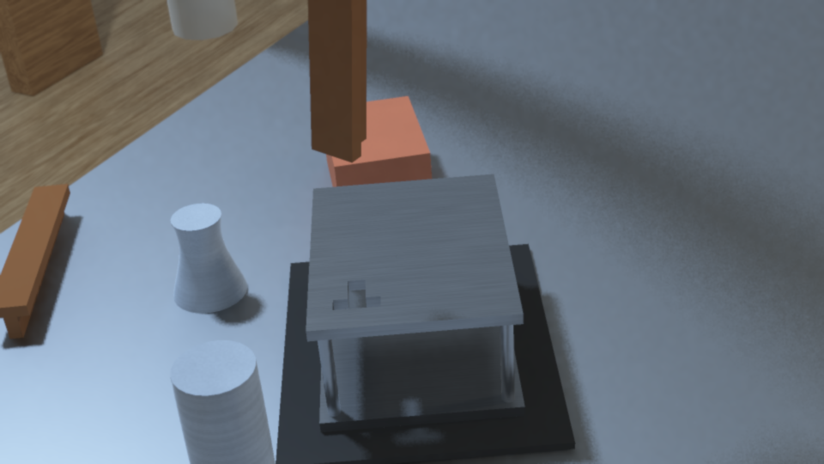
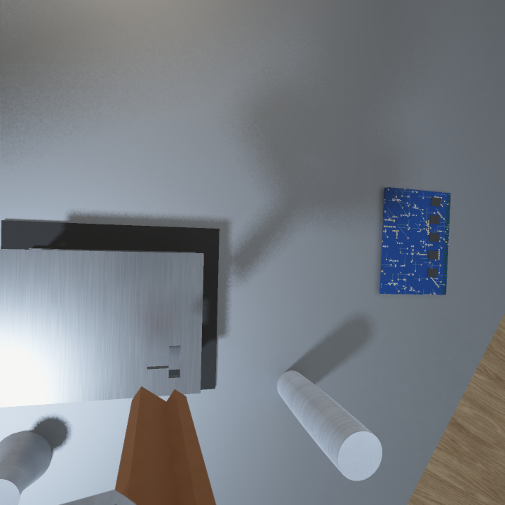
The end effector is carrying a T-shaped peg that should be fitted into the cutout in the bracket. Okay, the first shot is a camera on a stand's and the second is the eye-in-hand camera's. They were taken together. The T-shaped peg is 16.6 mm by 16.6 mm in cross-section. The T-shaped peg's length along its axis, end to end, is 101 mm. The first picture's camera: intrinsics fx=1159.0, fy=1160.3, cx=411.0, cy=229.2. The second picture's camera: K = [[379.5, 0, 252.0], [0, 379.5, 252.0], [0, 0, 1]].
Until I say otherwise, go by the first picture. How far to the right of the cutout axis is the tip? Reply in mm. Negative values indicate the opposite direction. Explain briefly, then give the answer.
Tip at (345, 146), cutout at (356, 293)
Gap along the axis ≈ 58.6 mm
Pushed straight in, it lands at (361, 286)
Its miss has a component of 5.5 px to the right
Scale that way ≈ 2.74 px/mm
Offset = 5.5 / 2.74 = 2.0 mm
Final answer: 2.0
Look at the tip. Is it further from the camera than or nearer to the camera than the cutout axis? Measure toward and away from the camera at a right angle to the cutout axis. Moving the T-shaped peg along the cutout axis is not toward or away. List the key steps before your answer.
The first picture: tip at (345, 146), cutout at (356, 293)
The second picture: tip at (155, 404), cutout at (164, 362)
Let g be the gap along the axis, d the offset away from the first picture's camera, and s the offset to the right in the first picture
s ≈ 2.0 mm
In the first picture it looks 50.2 mm out along the axis: 0.81 g + 0.59 d = 50.2
In the second picture it looks -4.5 mm across the axis (right is positive): -1.0 d + 0.04 s = -4.5
Solving: g = 58.6 mm, d = 4.6 mm
Final answer: Further
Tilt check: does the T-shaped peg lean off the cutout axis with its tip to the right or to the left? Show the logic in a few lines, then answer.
Tip at (345, 146)
50 mm back along its center line: (344, 6)
If it were straight, that would be at (330, 7)
The difference has a component of 14.6 px to the right
At about 3.16 px/mm, that's 14.6 / 3.16 = 4.6 mm
Its rear end leans asin(4.6 / 50) = 5° that way, so its tip points to the left
Final answer: Left
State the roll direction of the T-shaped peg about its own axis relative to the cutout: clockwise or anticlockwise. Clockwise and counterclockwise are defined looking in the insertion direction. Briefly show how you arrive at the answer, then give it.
Across its tip, its midline runs from (325, 139) to (366, 152)
Matched to the cutout, that would run from (321, 146) to (370, 146)
So it's rolled about 34° clockwise
Final answer: Clockwise
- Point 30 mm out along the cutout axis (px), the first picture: (348, 224)
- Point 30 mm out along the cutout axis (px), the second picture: (165, 381)
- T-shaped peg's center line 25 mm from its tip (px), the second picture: (155, 429)
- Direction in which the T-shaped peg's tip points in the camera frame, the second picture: [-0.25, 0.08, 0.97]
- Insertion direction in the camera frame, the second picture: [-0.25, -0.02, 0.97]
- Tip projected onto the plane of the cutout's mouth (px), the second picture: (154, 359)
